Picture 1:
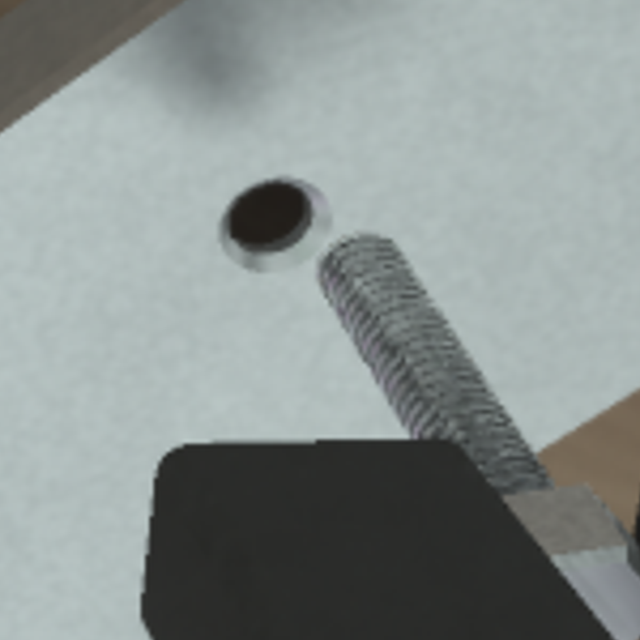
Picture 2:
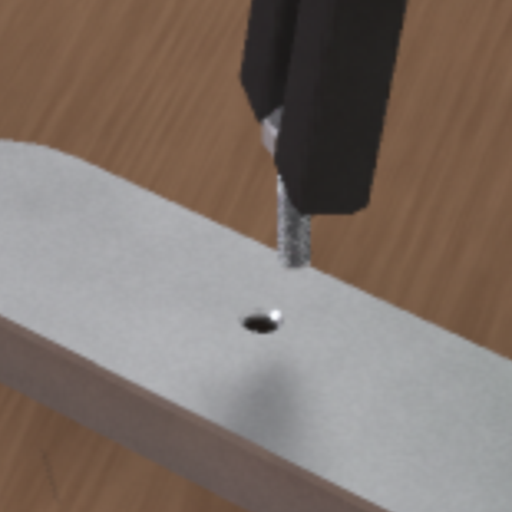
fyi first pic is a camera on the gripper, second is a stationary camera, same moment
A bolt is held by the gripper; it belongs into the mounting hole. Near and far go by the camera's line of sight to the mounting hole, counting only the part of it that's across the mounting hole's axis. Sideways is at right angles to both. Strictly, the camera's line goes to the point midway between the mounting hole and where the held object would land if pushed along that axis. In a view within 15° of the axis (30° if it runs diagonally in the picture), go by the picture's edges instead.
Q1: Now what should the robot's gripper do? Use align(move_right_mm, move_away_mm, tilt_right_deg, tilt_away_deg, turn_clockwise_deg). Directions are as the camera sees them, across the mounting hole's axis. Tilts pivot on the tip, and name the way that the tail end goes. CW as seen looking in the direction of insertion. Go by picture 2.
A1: align(-3.2, -1.0, 6, 2, 0)
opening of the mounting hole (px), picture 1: (275, 225)
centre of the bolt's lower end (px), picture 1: (357, 263)
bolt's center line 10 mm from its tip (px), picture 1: (455, 421)
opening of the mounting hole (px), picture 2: (261, 320)
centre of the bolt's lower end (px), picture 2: (294, 261)
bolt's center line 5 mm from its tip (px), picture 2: (294, 226)
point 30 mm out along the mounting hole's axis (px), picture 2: (286, 109)
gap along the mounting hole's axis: 8.4 mm
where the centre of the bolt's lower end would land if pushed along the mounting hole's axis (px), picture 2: (287, 318)
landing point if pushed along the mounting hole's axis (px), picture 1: (283, 167)

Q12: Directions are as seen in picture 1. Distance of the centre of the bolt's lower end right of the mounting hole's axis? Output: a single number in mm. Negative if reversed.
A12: 2.0
